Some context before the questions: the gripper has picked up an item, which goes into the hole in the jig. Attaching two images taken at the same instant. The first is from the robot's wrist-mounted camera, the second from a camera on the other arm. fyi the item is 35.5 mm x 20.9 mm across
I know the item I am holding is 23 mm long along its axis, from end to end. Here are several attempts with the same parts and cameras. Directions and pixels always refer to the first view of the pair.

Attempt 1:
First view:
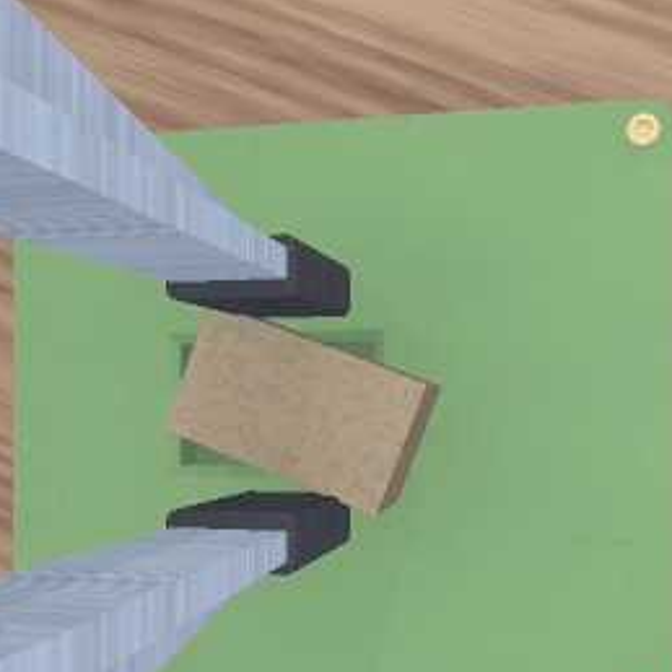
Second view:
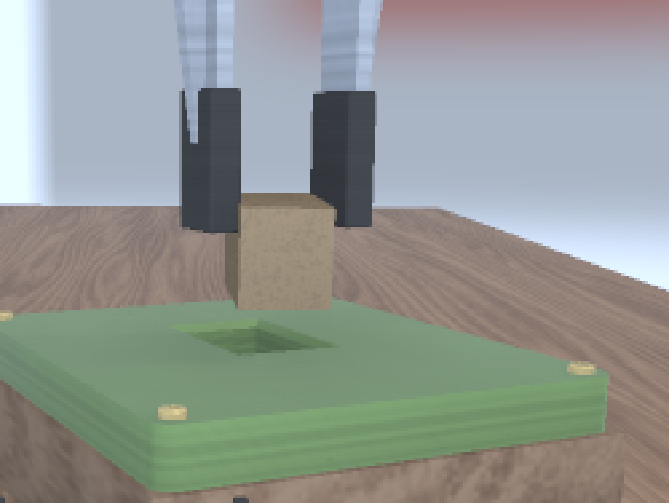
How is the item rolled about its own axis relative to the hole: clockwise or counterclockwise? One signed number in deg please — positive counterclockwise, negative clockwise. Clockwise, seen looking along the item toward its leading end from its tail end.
-21

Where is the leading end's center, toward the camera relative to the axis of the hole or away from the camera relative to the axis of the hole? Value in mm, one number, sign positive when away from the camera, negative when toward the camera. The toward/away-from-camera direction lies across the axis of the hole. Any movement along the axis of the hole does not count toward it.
-12.9

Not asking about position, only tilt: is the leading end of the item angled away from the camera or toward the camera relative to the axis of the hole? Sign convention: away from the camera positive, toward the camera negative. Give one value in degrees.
2

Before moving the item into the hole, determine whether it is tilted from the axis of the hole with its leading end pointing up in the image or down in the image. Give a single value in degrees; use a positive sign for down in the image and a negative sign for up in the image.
0

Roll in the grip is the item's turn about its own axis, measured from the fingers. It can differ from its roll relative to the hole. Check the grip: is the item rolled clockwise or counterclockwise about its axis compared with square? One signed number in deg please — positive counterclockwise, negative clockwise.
-21

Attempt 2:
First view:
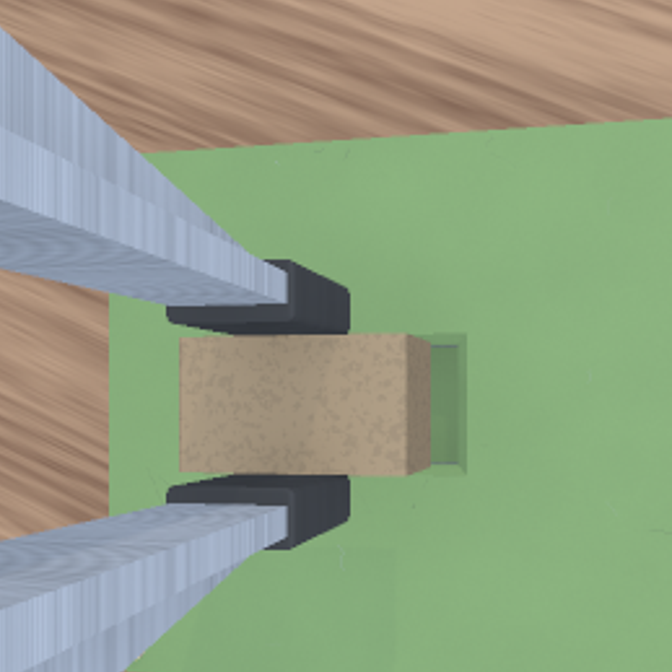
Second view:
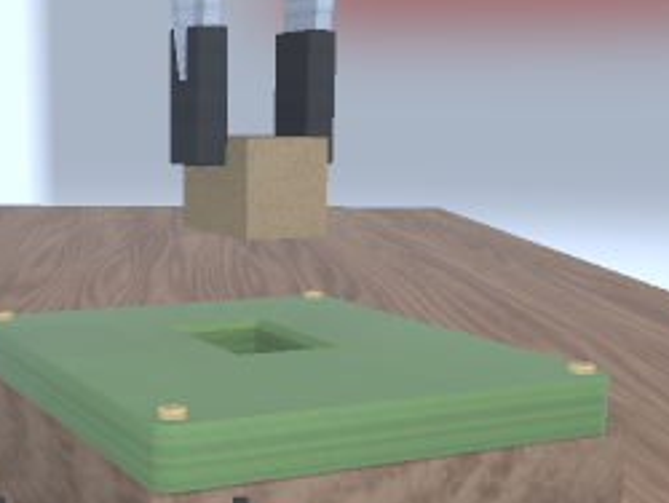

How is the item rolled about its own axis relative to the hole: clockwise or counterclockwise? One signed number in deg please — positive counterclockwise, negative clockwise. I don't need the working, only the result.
0

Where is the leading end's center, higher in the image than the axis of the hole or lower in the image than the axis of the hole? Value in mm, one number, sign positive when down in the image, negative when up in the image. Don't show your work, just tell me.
0.0

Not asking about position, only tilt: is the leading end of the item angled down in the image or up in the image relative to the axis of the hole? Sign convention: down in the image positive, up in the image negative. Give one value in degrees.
0

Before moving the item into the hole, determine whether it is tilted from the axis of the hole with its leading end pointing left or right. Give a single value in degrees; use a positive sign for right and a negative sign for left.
0

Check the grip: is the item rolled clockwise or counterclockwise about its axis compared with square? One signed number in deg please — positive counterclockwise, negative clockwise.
0
